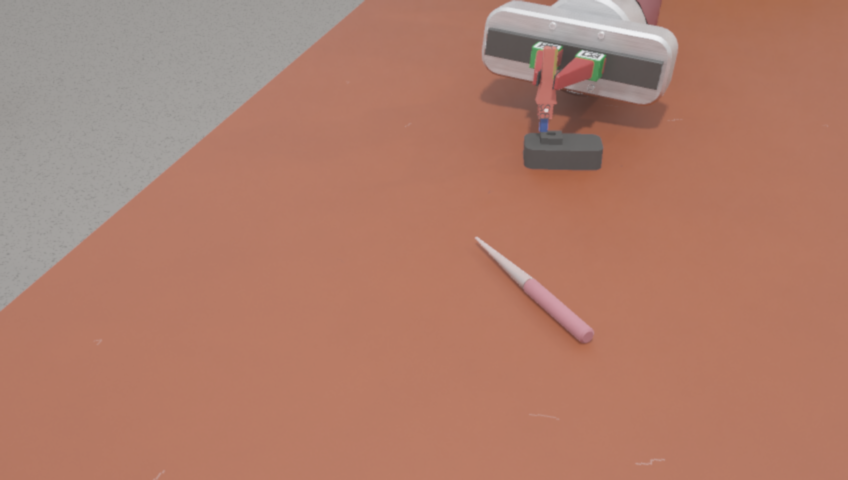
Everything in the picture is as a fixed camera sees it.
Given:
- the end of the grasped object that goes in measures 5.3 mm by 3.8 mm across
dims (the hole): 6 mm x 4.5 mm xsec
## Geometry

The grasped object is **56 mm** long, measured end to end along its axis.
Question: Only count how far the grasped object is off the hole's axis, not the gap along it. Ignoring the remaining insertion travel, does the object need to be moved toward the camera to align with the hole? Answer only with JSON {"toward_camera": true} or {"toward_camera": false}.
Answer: {"toward_camera": true}
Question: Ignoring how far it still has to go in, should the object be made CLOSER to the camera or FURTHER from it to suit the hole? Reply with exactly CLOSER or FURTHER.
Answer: CLOSER
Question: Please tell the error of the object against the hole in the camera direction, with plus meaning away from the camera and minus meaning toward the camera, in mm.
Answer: +3.6 mm
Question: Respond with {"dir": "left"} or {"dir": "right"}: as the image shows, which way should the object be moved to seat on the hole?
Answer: {"dir": "right"}
